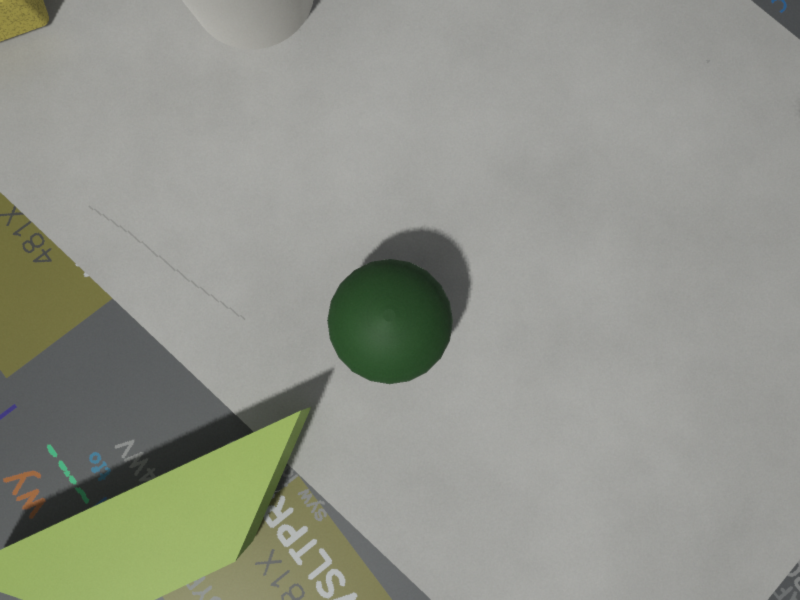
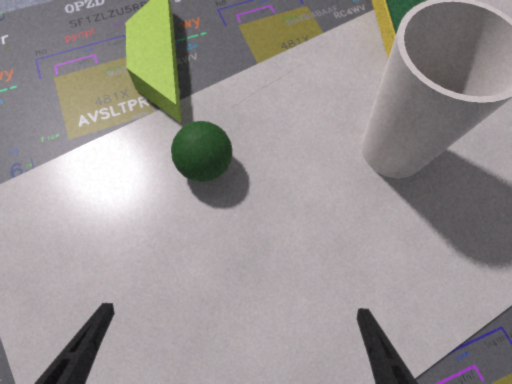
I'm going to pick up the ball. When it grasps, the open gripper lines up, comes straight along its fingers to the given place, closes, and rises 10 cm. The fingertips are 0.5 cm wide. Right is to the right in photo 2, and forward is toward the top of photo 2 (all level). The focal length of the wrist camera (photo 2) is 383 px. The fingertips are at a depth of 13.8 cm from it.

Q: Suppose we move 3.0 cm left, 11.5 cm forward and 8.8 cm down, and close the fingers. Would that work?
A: Yes.

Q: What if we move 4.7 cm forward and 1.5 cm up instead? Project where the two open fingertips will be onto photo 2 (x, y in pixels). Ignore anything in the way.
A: (119, 171) and (354, 176)
